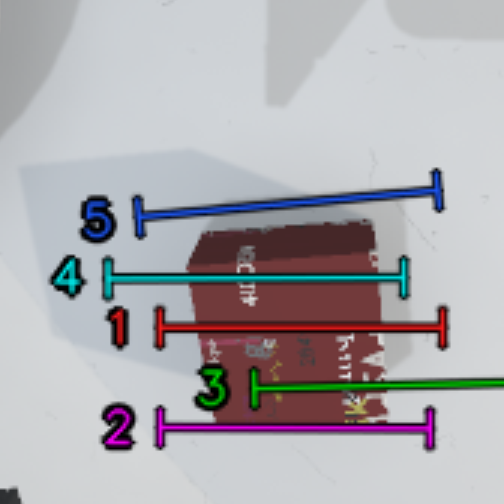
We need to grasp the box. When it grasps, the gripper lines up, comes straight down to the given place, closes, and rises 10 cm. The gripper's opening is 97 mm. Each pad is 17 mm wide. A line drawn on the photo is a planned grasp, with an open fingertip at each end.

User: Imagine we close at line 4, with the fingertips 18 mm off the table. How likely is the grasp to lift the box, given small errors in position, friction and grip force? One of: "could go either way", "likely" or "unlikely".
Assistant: likely
